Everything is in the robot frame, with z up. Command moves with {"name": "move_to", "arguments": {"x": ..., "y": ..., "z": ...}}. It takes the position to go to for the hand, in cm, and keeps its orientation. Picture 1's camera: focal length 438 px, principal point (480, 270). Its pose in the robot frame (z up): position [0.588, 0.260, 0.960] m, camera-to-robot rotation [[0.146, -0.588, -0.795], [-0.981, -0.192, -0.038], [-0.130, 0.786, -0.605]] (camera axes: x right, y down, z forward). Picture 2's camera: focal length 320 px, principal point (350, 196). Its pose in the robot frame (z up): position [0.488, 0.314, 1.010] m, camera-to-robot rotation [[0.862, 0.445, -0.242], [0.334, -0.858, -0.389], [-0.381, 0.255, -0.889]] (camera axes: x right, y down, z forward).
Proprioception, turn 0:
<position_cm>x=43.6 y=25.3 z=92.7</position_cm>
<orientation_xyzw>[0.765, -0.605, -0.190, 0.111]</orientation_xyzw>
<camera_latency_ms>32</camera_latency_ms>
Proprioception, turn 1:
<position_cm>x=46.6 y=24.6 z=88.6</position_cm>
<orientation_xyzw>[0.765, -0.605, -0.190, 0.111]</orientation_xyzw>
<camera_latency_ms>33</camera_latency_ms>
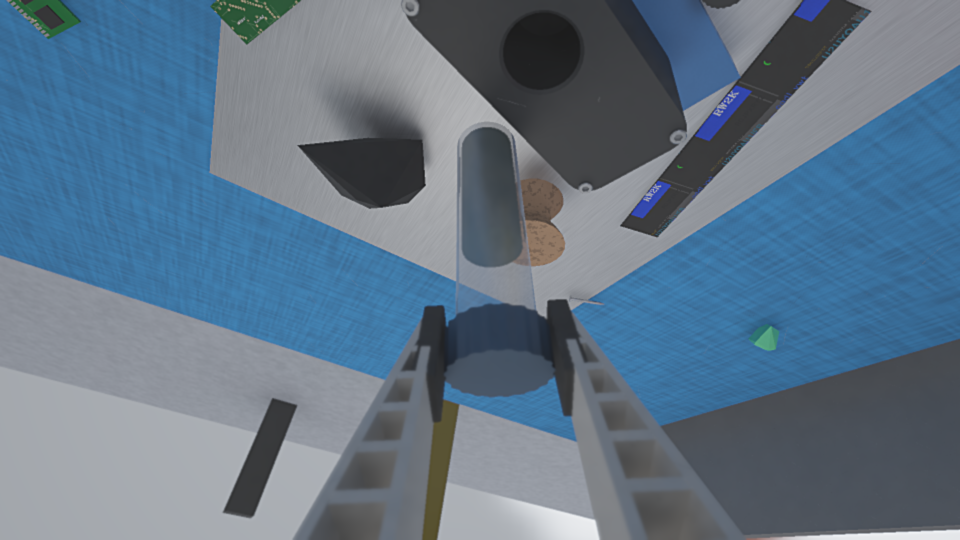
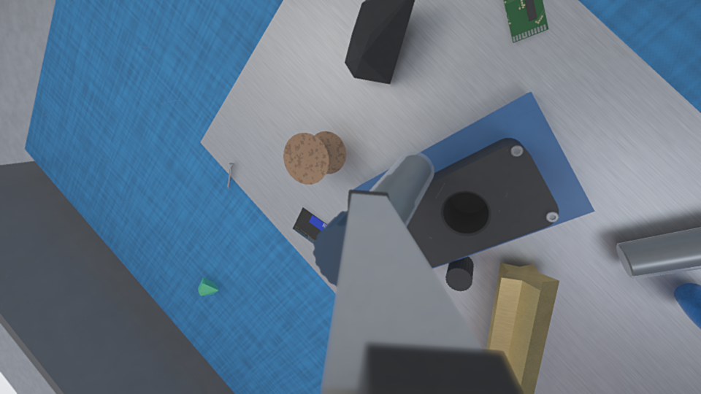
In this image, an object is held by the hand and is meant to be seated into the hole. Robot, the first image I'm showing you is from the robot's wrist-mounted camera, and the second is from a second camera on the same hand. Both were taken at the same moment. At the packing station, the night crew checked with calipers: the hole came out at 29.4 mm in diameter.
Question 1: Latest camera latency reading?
33 ms
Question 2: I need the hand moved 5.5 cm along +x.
{"name": "move_to", "arguments": {"x": 52.1, "y": 24.6, "z": 88.6}}
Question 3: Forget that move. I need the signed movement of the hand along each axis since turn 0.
x=3.0 y=-0.7 z=-4.1
